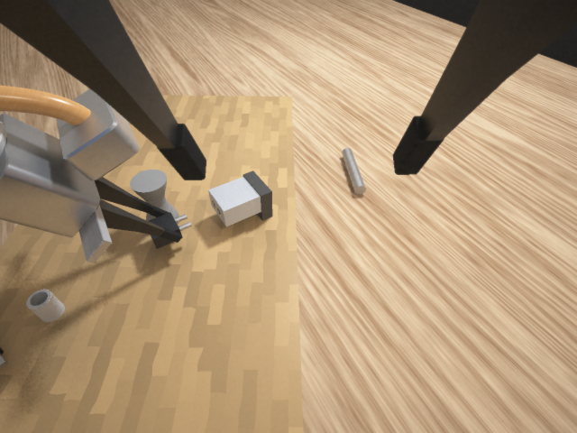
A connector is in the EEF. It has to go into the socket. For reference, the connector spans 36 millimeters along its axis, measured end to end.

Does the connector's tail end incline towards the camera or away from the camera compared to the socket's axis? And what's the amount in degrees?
Away, 1°

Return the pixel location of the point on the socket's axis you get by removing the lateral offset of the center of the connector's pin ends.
[188, 219]

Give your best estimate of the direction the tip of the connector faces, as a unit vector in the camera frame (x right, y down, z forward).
[0.85, -0.38, 0.37]

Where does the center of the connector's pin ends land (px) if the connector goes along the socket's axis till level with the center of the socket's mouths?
[216, 208]

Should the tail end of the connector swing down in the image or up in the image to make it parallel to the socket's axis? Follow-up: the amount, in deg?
0°

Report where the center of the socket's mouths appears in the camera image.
[216, 207]

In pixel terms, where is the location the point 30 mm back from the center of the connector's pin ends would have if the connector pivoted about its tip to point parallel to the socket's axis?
[157, 232]

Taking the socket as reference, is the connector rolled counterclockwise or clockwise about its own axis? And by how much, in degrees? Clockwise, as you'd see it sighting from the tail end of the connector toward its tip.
Counterclockwise, 1°

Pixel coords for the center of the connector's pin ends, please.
[188, 220]

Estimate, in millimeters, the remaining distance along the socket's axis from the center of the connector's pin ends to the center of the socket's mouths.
29 mm

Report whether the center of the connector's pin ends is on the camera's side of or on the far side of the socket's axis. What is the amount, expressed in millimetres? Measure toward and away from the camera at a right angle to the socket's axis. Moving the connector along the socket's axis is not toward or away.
Unclear from this view: somewhere between 6 mm to the camera's side and 13 mm to the far side. I'd look again from closer, or from another side.
